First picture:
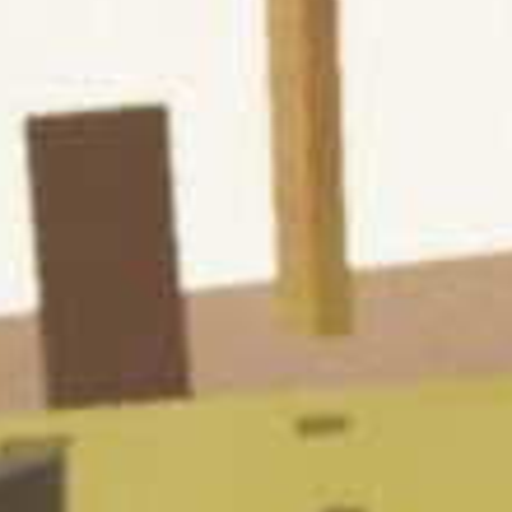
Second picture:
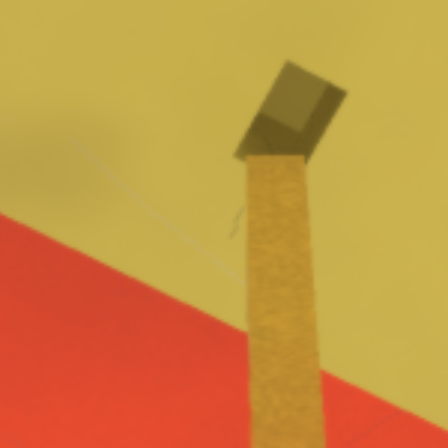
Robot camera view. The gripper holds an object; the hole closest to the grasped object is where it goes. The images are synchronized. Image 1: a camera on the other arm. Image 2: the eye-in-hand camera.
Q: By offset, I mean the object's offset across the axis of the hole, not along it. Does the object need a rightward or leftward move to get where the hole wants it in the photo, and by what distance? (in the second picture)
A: Rightward, 1.7 mm

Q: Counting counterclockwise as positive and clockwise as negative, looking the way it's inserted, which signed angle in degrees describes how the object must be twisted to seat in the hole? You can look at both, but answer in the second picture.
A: -28°

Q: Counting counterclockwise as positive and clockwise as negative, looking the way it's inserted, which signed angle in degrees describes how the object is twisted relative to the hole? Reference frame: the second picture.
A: 28°

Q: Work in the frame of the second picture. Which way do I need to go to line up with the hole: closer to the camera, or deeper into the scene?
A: Closer to the camera.
